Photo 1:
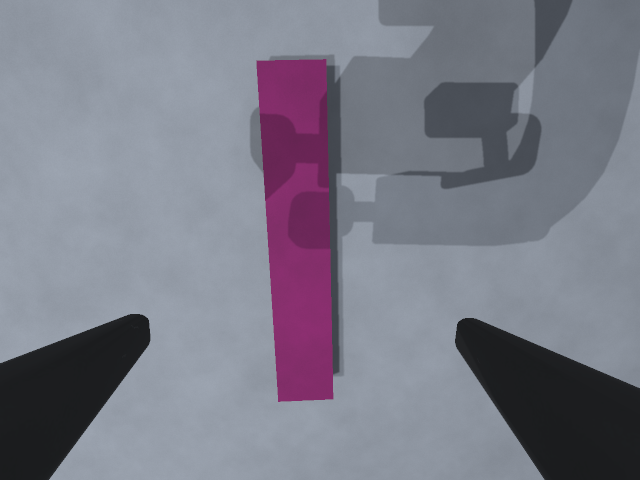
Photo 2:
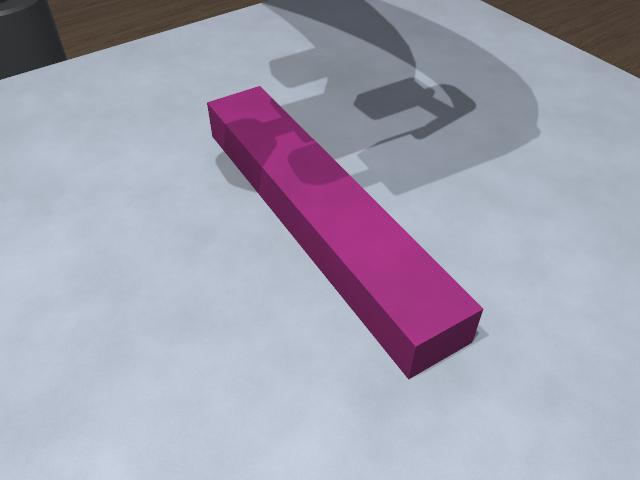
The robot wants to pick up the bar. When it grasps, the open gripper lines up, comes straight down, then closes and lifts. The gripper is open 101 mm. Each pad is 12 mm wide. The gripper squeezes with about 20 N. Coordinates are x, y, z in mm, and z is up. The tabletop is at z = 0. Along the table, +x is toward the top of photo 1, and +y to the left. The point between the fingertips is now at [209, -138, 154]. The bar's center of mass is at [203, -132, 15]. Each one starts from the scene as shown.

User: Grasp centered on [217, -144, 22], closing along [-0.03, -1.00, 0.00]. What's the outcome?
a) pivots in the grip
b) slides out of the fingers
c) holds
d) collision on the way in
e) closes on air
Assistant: c

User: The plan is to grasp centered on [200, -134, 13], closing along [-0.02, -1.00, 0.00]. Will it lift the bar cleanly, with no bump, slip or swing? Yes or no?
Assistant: Yes

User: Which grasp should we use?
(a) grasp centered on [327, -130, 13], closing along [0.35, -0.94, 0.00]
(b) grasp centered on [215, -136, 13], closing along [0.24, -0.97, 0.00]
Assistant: (b)

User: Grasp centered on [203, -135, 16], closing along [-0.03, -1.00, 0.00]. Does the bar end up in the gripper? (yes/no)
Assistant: yes

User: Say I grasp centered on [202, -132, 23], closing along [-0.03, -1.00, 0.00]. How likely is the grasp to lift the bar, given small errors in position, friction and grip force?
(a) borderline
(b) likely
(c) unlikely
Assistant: b
